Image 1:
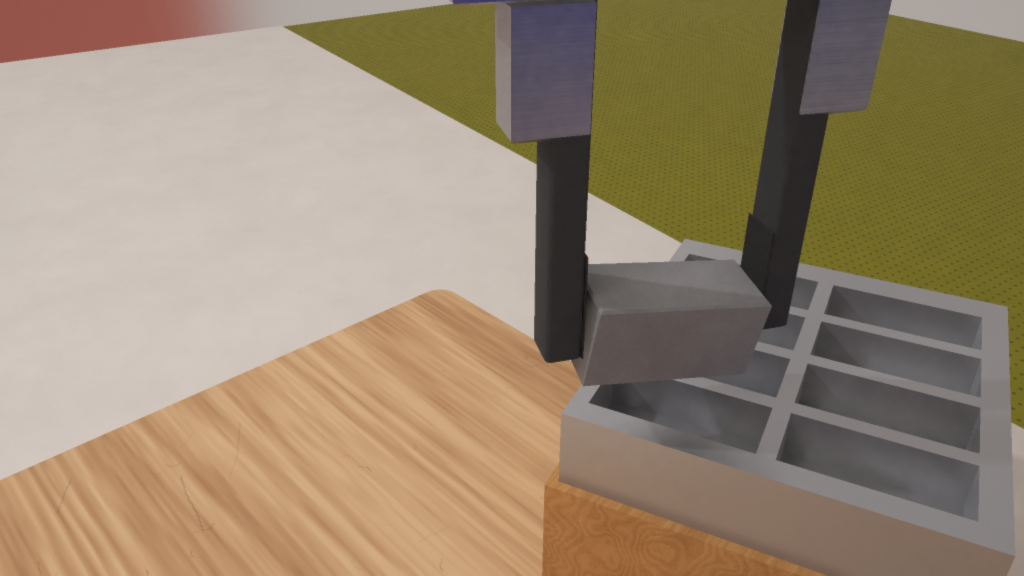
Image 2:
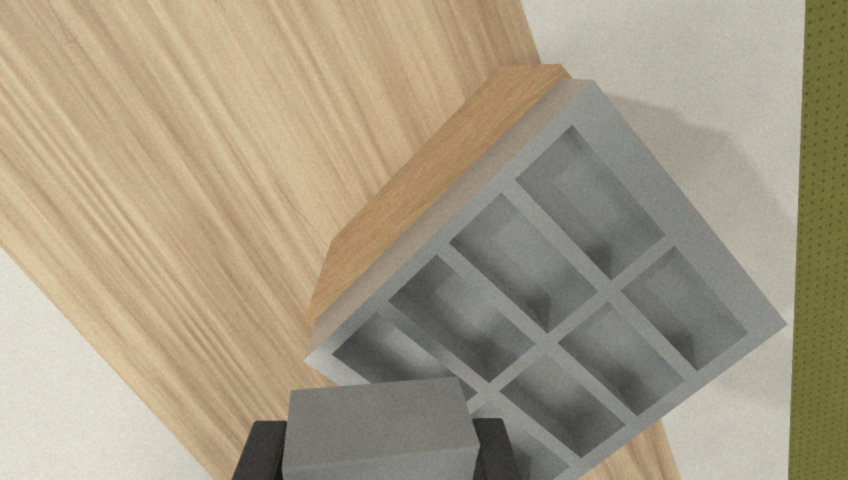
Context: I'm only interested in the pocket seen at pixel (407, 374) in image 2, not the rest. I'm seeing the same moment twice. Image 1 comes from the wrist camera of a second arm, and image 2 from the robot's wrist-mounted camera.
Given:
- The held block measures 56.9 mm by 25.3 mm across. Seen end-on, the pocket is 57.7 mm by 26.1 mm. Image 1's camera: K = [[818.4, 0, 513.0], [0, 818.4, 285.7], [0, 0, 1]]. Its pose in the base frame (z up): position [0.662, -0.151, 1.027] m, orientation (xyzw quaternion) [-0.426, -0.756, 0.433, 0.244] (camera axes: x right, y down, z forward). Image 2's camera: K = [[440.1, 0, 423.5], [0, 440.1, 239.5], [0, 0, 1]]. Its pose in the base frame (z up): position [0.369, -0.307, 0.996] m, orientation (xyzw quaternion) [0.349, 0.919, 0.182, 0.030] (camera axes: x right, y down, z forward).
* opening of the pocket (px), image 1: (680, 405)
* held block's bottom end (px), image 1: (650, 355)
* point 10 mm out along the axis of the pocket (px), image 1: (683, 382)
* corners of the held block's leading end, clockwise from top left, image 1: (561, 337), (709, 329), (740, 374), (584, 386)
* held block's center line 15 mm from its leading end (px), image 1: (661, 320)
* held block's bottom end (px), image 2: (376, 407)
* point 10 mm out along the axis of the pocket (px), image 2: (408, 390)
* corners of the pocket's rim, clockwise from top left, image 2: (331, 354), (376, 311), (478, 392), (434, 429)
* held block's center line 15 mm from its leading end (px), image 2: (380, 443)
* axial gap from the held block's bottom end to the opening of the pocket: 21.5 mm
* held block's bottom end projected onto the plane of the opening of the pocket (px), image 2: (377, 369)
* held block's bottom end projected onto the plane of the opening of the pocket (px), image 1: (645, 406)
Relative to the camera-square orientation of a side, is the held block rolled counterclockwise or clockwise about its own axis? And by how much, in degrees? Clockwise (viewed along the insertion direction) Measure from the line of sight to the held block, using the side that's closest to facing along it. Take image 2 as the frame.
5° clockwise
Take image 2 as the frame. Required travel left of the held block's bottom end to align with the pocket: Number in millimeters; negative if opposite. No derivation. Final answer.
-11.8
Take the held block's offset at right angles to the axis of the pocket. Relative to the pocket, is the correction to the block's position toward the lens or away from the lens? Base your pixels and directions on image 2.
Away from the lens
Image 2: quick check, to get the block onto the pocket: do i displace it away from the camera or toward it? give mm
away from the camera, 2.7 mm
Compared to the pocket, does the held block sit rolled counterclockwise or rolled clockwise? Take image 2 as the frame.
counterclockwise
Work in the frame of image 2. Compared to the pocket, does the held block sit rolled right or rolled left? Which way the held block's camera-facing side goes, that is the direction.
left
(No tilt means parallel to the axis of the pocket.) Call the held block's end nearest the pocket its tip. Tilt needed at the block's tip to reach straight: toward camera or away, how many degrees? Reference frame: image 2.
Away, 7°
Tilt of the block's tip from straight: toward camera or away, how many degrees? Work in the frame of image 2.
Toward, 7°
